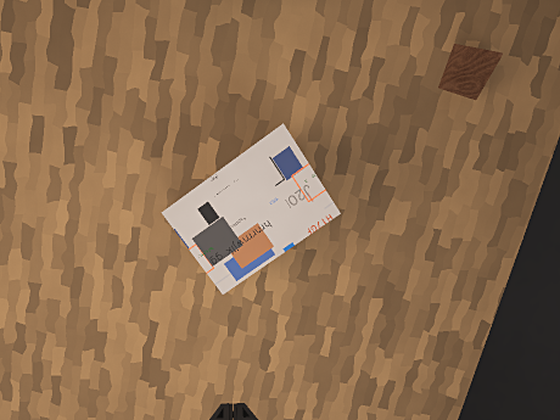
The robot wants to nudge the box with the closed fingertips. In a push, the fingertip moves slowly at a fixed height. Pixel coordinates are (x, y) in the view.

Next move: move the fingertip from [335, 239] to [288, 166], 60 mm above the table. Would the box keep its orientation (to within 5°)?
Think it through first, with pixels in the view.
In the view, it goes mostly up.
The center of mass is at [248, 210].
The push's line passes right of the center of mass.
Pushing up, right of the center of mass, turns it counterclockwise.
Answer: No.
